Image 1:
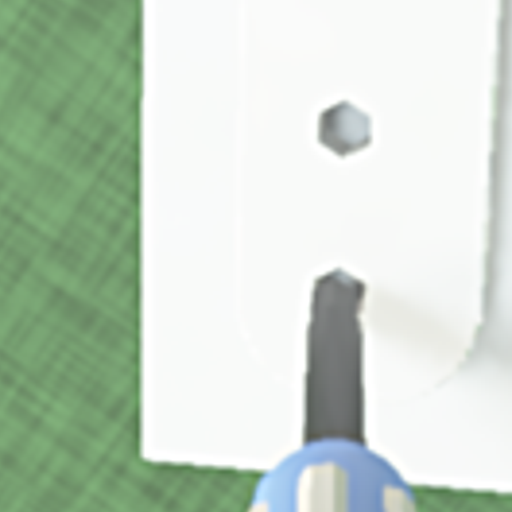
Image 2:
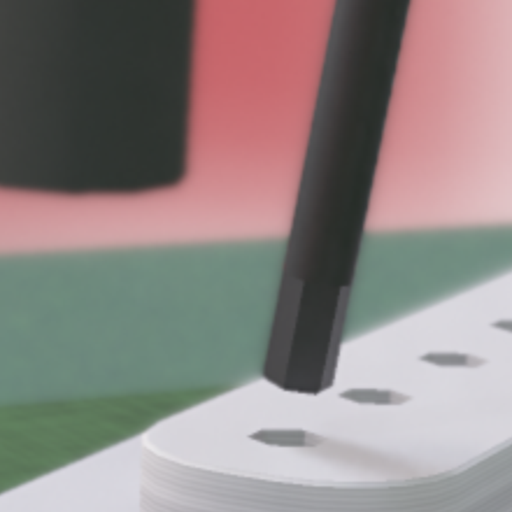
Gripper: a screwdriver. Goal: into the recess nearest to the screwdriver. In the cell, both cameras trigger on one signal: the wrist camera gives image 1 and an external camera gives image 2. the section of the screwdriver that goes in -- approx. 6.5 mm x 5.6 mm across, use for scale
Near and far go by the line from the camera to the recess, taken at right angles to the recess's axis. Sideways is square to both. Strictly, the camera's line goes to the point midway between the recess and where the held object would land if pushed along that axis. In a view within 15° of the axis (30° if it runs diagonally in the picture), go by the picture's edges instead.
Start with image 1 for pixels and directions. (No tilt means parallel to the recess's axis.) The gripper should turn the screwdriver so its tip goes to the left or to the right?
So the tip goes to the right.
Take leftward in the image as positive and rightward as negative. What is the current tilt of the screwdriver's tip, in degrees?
8°
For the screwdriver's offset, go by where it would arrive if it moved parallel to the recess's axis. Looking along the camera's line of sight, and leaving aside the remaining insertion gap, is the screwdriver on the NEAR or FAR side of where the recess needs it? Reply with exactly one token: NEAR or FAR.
NEAR
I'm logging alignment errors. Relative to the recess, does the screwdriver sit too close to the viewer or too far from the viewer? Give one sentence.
It sits too close to the viewer.
